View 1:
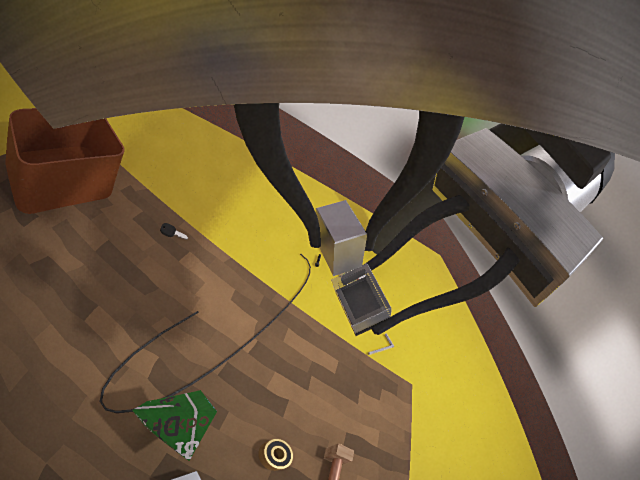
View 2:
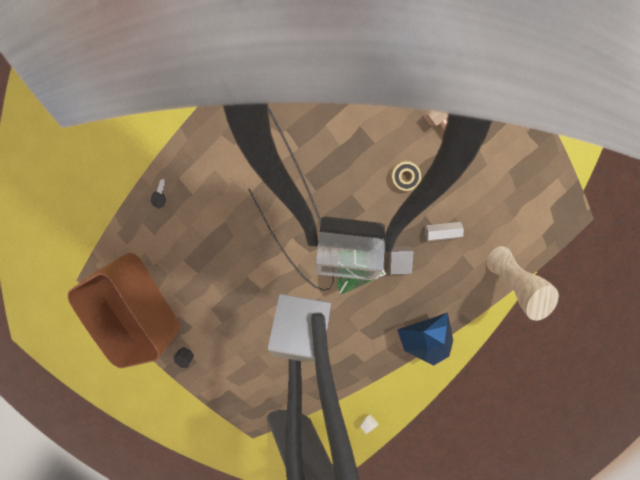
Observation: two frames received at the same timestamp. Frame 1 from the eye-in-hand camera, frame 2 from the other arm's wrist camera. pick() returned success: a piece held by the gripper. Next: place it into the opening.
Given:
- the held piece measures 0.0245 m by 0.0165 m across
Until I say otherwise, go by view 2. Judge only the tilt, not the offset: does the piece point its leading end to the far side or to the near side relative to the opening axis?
far side

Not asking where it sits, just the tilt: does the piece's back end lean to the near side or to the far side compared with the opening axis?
near side

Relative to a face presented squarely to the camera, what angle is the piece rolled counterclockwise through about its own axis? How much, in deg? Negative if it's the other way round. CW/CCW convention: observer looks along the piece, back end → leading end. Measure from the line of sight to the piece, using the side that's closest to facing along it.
2

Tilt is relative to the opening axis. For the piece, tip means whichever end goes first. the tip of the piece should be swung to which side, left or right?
left

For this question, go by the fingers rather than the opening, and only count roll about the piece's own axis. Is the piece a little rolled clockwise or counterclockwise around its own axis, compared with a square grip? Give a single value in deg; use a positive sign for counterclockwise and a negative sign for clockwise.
26

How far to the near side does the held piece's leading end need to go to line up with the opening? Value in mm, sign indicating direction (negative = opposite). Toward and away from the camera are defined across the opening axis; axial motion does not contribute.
2

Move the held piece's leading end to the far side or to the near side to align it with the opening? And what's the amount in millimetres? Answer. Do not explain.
near side, 2 mm
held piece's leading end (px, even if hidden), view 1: [338, 254]
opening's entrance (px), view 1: [360, 293]
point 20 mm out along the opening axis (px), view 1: [357, 278]
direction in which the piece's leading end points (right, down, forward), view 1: [0.01, 0.64, 0.77]
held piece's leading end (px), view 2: [305, 303]
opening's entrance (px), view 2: [346, 272]
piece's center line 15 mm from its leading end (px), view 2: [299, 332]
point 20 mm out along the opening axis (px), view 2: [343, 312]
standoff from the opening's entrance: 17 mm
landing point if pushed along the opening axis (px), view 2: [309, 269]
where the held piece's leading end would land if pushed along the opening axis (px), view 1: [342, 268]

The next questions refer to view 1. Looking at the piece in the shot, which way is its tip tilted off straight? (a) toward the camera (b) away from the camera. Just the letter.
a

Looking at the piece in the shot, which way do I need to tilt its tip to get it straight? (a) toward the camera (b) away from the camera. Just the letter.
b

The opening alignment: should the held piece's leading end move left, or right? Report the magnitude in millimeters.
right, 7 mm

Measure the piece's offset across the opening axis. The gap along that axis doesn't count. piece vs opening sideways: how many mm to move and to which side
7 mm, right
